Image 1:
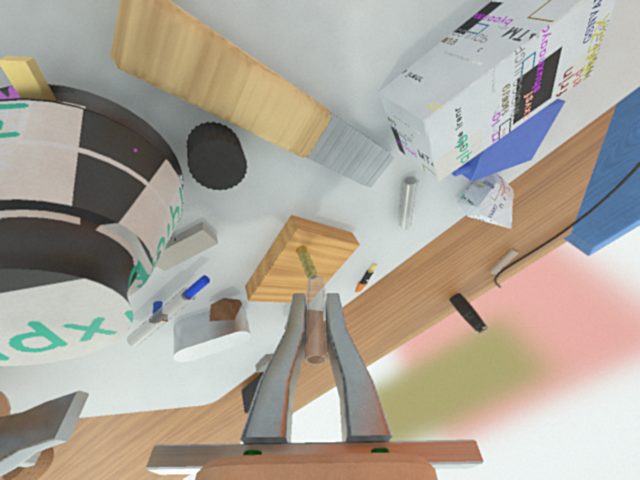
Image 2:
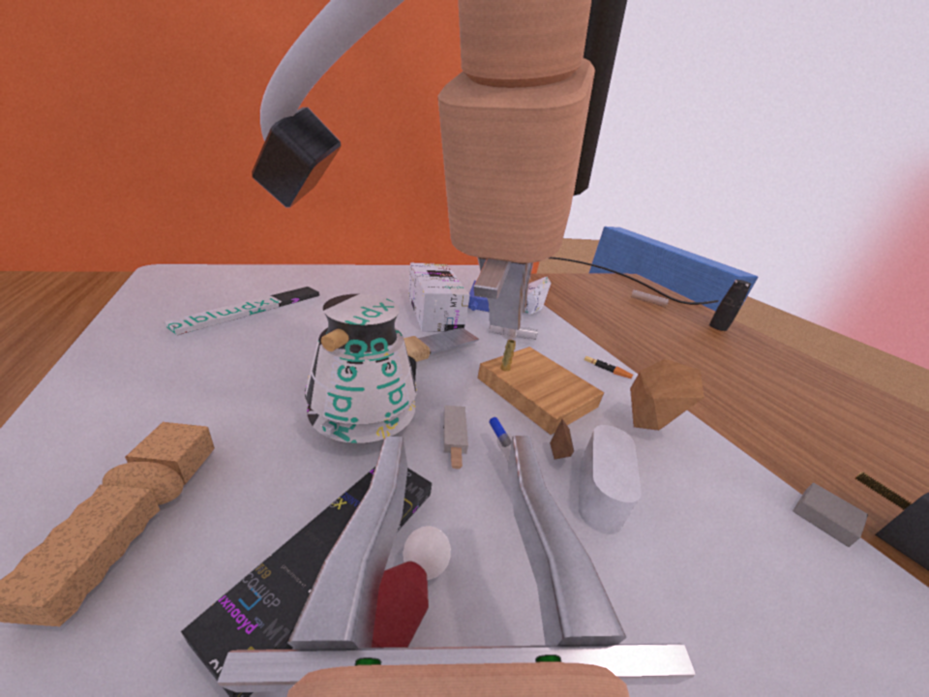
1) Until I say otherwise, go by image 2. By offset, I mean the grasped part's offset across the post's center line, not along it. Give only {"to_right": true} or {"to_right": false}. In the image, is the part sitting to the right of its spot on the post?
{"to_right": false}

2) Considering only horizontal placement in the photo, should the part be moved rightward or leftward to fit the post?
It should be moved rightward.

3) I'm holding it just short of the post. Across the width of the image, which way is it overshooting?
To the left.

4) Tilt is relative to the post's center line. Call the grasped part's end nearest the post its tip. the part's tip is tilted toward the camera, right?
no

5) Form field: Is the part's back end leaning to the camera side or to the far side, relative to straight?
The back end leans 20° to the camera side.

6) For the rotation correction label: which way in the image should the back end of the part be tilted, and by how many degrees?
Right, 7°
